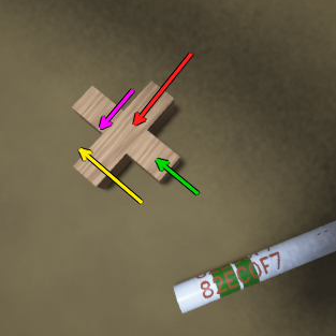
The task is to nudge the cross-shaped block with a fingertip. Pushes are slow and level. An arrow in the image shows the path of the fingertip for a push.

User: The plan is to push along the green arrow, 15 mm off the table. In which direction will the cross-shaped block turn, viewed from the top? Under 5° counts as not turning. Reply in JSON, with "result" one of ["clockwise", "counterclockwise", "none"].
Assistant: {"result": "none"}
